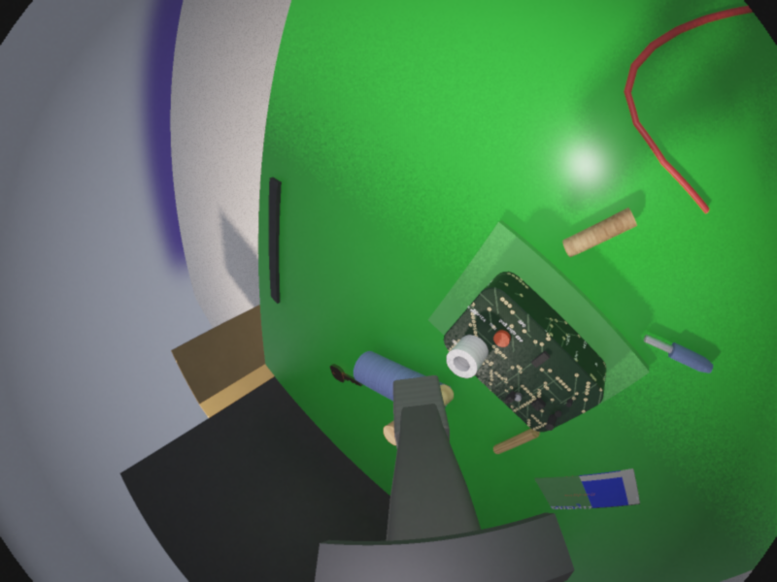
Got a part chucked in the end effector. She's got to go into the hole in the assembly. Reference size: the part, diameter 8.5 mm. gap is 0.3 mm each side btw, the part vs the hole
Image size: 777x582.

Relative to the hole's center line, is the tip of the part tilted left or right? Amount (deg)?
7° right

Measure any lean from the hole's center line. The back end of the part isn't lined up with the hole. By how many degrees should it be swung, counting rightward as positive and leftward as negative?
+7°

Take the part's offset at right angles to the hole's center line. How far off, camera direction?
1 mm too far from the camera.

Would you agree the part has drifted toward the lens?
No

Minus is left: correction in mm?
-3 mm

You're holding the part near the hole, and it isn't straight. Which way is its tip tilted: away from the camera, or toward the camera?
away

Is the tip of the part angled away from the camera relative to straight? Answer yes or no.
yes

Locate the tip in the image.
(445, 393)

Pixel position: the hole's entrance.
(461, 364)

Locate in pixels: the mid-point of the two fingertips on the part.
(418, 406)

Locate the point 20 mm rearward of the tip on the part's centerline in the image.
(418, 415)

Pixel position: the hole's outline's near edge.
(465, 358)

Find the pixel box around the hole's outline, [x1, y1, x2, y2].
[453, 356, 469, 371]

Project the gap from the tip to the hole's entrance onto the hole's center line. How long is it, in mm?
19 mm

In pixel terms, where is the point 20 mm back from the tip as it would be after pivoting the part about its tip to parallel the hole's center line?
(419, 423)

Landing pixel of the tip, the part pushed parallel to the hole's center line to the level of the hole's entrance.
(464, 369)

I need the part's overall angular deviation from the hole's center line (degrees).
12
